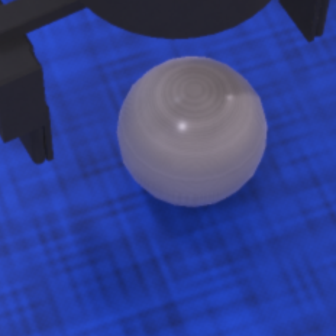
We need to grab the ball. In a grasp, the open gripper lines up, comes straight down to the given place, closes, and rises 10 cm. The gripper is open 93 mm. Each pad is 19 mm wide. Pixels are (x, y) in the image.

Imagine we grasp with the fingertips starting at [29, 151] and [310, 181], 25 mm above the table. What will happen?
It's held firmly, and lifts cleanly.
